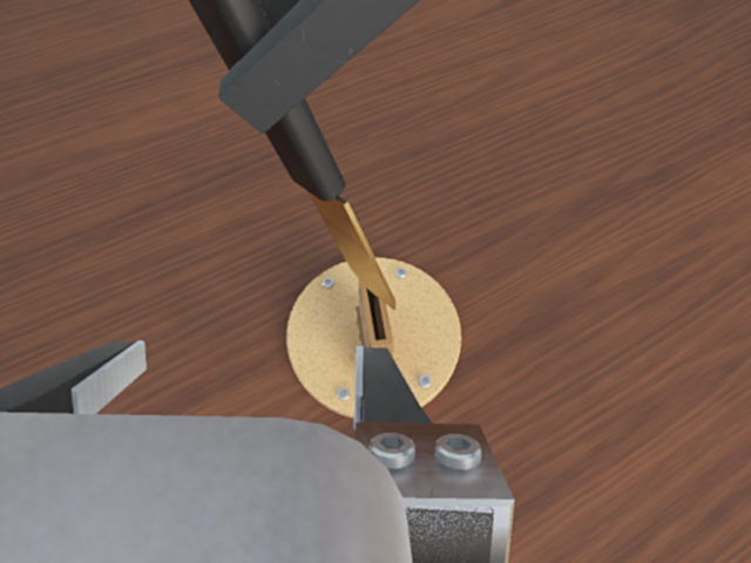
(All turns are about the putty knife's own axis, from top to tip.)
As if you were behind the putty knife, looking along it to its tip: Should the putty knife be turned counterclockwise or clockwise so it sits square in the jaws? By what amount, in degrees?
31° clockwise
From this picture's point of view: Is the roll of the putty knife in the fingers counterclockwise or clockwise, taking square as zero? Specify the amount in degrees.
31° counterclockwise
